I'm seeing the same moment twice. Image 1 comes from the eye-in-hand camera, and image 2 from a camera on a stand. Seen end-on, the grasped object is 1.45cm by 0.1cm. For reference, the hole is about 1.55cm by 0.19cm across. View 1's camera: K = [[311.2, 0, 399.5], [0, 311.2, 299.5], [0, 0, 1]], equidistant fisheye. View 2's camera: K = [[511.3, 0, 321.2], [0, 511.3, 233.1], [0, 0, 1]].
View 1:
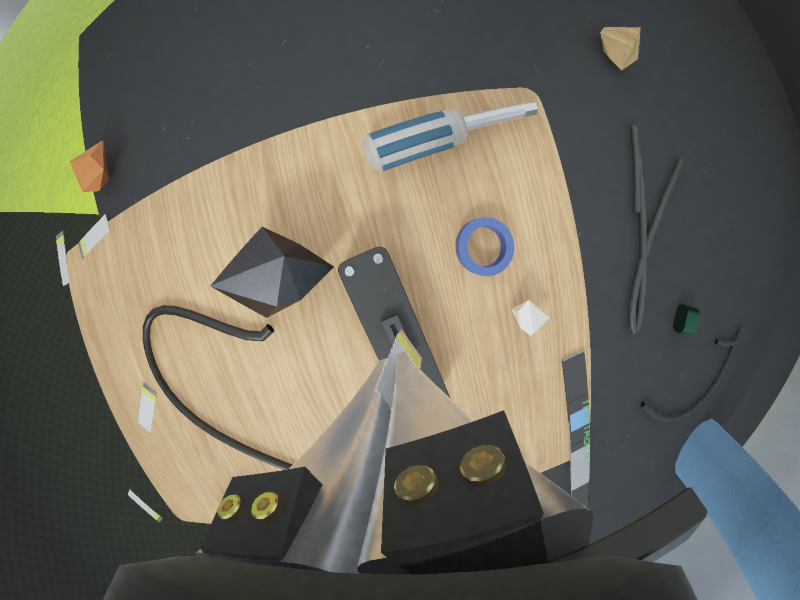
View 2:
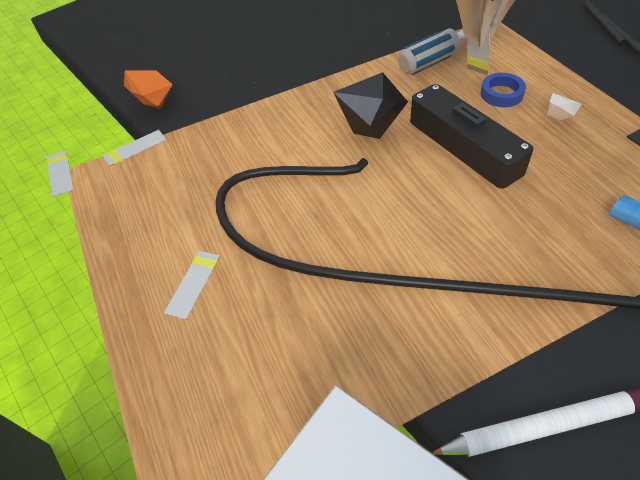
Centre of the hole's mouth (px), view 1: [398, 339]
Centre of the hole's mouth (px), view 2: [469, 112]
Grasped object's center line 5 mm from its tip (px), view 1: [409, 349]

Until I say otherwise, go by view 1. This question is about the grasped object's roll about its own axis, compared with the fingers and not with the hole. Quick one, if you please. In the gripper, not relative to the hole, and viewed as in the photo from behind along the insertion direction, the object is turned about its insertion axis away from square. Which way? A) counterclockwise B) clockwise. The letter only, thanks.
A
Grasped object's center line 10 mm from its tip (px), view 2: [477, 58]
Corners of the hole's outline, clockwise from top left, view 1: [390, 325], [394, 324], [406, 352], [403, 354]
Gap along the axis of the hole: 27.1 mm
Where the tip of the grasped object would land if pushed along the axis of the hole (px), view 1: [406, 326]

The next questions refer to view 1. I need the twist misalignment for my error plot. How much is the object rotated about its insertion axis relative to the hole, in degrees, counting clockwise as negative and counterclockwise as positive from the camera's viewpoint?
11°

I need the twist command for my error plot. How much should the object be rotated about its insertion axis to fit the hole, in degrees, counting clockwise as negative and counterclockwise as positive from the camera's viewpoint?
-11°
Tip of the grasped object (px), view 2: [477, 71]

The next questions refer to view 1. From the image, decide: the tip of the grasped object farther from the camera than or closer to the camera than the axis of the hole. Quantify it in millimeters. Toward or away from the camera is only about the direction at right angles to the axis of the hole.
5.4 mm closer

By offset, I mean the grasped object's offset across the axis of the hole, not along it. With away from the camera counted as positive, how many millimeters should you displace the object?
5.4 mm
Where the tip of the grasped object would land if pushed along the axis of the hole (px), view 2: [470, 106]
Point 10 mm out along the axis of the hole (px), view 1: [399, 345]
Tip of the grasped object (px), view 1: [410, 344]
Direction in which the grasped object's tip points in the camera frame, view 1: [0.13, -0.24, 0.96]
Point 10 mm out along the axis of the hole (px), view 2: [471, 100]

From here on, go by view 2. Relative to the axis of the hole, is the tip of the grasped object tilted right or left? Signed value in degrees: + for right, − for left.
7

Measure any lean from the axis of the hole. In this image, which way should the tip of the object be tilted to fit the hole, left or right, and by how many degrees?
Left, 7 degrees
